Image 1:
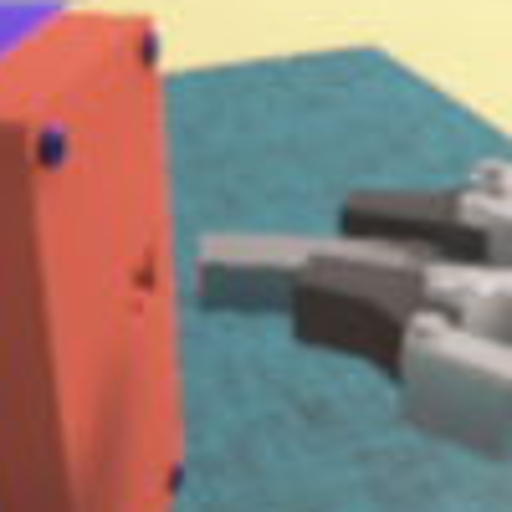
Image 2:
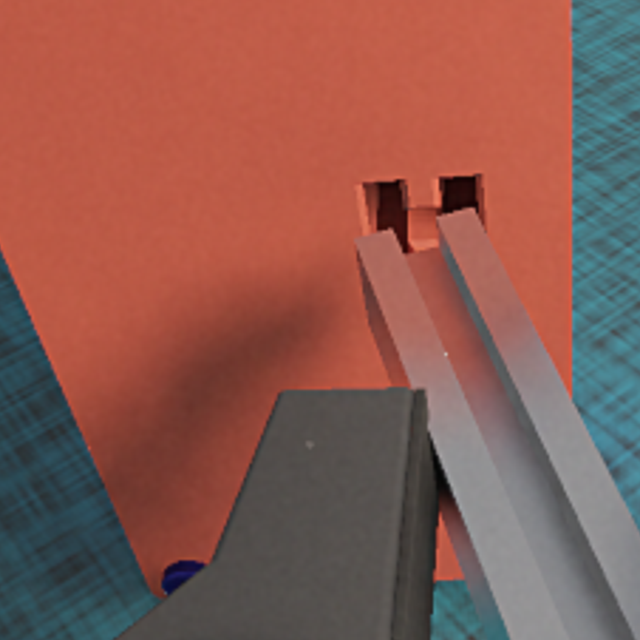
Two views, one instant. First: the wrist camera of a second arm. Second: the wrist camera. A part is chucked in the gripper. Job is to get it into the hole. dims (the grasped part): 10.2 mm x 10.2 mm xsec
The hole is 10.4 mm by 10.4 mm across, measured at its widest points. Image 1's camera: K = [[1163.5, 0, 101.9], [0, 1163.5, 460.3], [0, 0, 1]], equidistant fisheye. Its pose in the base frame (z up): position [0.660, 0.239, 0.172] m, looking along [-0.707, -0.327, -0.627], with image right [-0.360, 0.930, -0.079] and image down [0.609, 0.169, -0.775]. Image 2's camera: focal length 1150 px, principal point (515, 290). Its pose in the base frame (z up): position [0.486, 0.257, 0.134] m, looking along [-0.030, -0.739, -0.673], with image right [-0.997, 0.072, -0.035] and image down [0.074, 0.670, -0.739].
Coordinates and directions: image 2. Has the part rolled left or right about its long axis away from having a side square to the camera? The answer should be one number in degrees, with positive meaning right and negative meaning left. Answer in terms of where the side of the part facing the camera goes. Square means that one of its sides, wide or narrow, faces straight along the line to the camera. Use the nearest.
12.0
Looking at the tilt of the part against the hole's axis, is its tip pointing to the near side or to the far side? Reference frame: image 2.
Near side
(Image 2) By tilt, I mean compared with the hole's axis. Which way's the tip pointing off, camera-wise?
Toward the camera.
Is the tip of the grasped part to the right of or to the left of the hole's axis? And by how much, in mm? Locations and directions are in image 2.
Left, 0.6 mm
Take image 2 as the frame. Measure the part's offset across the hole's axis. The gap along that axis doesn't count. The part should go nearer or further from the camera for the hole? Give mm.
Further, 4.3 mm.
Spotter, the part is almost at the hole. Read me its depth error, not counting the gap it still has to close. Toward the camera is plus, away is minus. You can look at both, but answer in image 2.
+4.3 mm
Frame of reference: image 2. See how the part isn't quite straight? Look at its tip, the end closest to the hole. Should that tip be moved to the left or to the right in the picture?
Right
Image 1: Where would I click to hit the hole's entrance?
(144, 284)
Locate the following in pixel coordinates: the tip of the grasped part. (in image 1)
(197, 271)
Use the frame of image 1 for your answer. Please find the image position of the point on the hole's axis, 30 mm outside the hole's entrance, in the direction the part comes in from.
(307, 306)
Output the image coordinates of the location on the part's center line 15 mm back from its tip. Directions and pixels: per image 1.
(283, 275)
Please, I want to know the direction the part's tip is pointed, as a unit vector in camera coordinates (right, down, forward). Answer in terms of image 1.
[-1.00, -0.05, 0.08]
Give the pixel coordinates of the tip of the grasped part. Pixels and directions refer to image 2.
(418, 265)
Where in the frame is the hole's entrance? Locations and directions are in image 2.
(424, 227)
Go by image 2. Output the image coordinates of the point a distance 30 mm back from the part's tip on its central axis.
(546, 556)
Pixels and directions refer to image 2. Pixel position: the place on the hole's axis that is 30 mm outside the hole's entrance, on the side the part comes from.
(429, 481)
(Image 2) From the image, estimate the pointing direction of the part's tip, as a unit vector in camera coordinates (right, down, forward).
[-0.34, -0.67, 0.66]
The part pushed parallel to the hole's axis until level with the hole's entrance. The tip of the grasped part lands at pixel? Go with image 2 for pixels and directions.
(417, 191)
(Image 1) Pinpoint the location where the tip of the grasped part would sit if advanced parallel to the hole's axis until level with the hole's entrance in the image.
(142, 264)
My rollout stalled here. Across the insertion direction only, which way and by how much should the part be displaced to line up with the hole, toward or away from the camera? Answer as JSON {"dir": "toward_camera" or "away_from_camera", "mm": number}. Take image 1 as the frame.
{"dir": "away_from_camera", "mm": 2.5}
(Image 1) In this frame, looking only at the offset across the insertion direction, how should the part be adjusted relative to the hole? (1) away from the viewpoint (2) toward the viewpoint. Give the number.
1
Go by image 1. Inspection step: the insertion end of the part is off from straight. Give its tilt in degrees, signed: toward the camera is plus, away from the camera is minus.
15.6°
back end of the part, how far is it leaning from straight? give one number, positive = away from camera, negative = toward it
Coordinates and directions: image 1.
+15.6°
